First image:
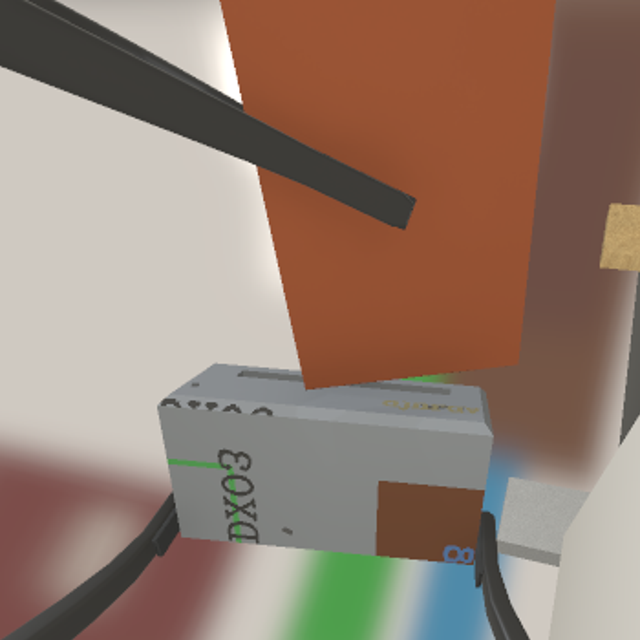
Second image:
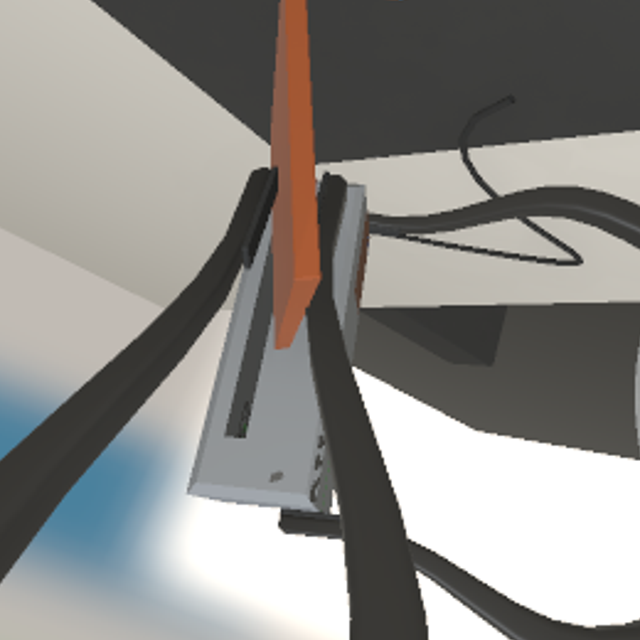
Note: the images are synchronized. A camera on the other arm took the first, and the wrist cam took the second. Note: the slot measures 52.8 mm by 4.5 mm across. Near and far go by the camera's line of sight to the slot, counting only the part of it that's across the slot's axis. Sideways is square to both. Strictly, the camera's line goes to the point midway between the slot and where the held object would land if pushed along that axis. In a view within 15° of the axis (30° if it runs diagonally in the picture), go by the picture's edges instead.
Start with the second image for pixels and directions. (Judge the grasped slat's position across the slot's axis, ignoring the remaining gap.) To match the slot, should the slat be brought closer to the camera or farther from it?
Closer

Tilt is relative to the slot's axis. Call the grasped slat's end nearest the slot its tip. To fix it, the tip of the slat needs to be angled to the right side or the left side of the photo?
It needs to be angled to the right side.

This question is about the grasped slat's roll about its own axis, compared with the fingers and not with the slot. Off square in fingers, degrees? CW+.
-13°

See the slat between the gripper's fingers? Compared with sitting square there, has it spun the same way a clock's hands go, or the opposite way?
It has spun the opposite way to a clock's hands, by 13°.

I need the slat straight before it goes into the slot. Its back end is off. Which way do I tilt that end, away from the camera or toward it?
Away from the camera.

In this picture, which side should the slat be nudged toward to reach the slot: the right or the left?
It should be nudged toward the left.

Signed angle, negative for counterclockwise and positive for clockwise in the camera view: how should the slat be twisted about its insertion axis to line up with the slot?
13°

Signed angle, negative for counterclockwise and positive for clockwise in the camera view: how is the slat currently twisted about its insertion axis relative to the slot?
-13°

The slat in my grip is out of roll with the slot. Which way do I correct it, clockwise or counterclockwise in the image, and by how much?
Clockwise, by 13°.
